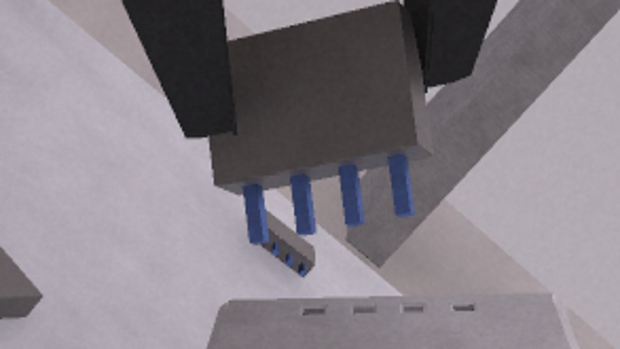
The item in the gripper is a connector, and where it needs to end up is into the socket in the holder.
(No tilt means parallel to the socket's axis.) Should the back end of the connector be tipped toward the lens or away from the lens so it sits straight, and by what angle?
Toward the lens, 29°
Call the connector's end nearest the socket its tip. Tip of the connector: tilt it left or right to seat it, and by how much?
Left by 5°
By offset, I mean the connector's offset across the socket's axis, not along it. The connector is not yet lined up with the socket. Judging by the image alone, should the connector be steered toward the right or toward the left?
Toward the right
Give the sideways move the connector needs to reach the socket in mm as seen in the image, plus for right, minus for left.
+8.5 mm
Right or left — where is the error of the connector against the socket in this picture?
Left
